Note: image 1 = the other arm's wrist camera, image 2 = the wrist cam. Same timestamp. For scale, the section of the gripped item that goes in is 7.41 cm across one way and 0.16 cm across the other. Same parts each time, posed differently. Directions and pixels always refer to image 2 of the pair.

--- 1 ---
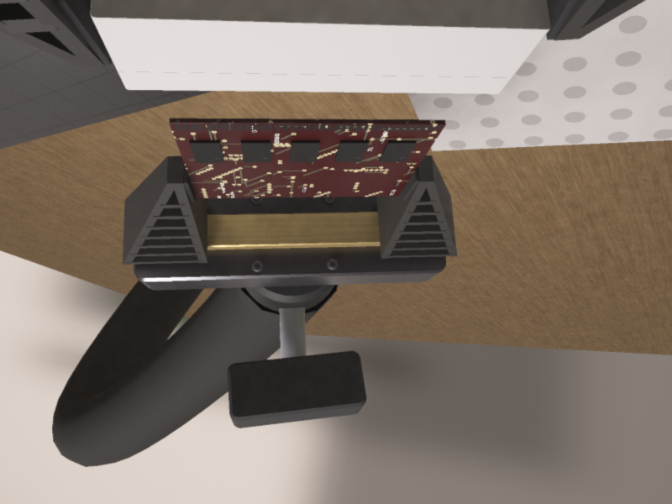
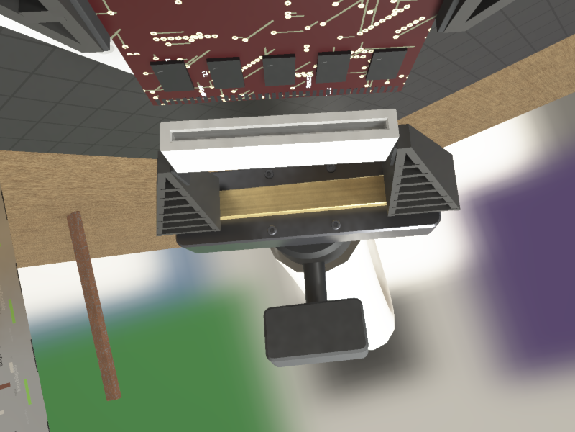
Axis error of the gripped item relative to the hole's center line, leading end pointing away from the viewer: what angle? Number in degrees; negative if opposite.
0
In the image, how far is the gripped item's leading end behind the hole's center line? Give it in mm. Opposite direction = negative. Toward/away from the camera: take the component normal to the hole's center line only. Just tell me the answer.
0.0
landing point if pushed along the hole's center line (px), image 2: x=279, y=129

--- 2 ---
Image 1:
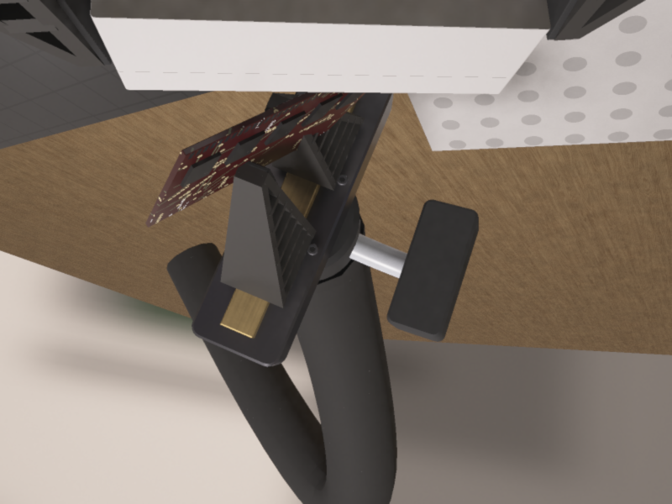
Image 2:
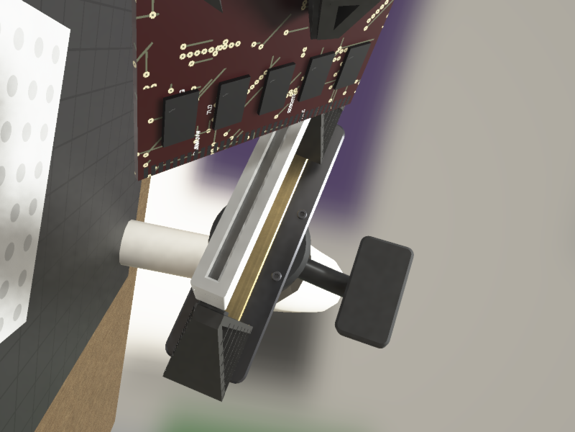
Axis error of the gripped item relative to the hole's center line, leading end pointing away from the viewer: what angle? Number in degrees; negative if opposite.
-18
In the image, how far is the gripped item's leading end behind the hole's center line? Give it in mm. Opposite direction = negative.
+2.1
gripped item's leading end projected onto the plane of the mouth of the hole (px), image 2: x=254, y=162

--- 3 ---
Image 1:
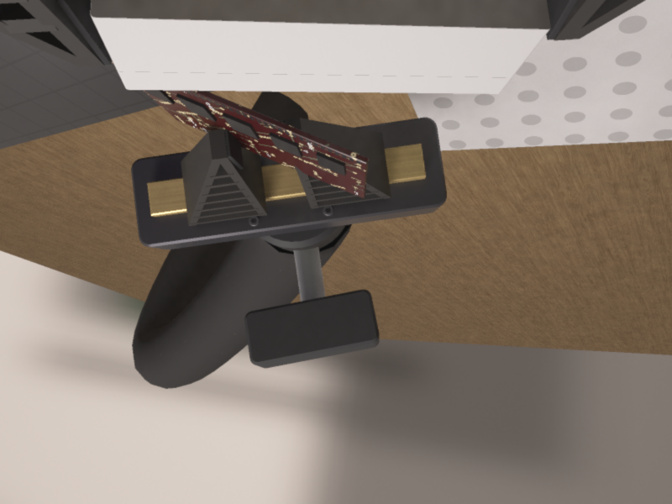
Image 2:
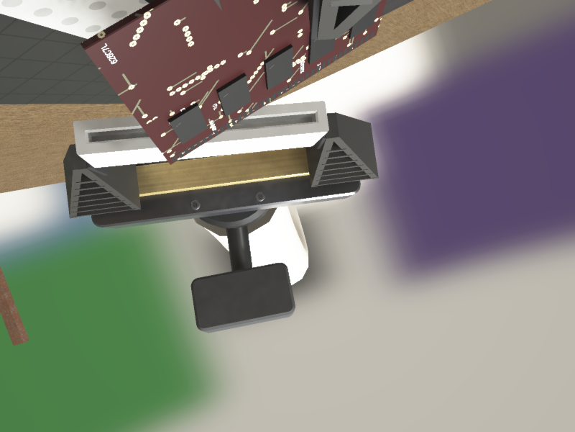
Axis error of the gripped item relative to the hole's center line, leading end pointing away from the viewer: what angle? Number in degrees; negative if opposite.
-6
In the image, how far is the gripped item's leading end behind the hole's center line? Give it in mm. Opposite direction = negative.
+9.6
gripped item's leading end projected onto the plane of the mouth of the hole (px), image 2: x=265, y=115

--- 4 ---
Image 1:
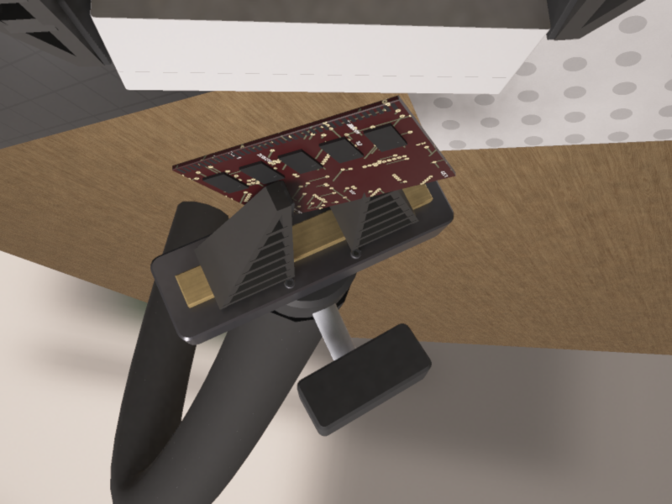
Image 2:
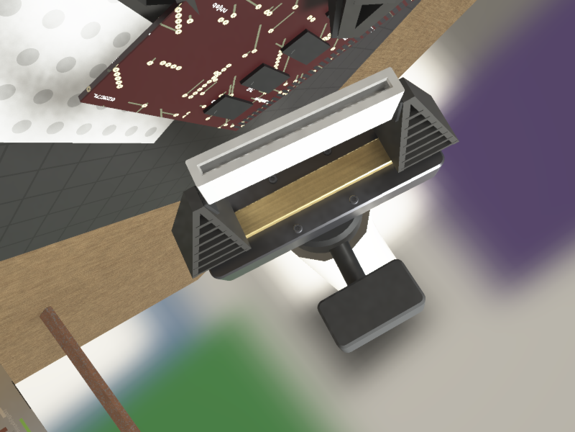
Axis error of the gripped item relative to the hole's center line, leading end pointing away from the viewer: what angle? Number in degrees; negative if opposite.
+19
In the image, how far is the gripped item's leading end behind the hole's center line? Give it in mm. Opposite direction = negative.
+5.2
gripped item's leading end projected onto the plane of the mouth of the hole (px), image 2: x=320, y=113
